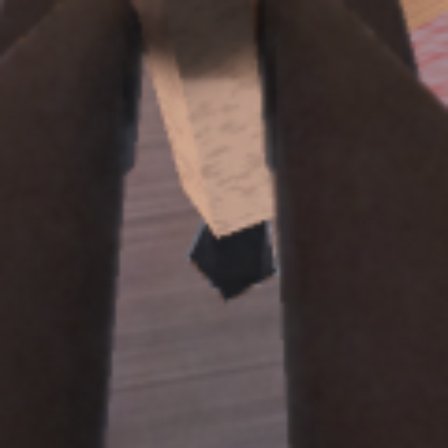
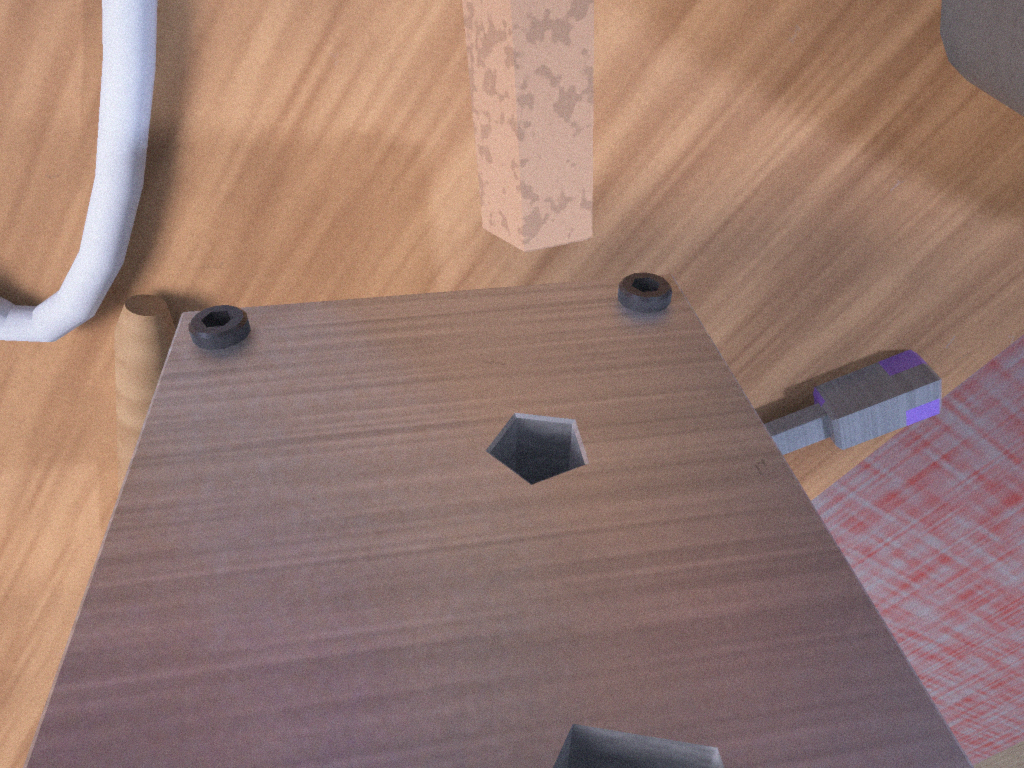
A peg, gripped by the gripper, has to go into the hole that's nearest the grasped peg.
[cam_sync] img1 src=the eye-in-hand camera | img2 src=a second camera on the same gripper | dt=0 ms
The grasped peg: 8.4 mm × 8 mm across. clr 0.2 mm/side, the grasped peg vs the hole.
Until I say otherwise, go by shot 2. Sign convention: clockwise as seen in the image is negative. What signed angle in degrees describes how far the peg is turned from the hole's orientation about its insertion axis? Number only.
-8.4

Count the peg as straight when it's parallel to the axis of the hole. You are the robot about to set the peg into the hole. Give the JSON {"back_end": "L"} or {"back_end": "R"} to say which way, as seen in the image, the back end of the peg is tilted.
{"back_end": "L"}

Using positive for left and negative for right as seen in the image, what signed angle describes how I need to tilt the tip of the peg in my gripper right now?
3.7°

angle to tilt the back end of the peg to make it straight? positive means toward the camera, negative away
+2.3°
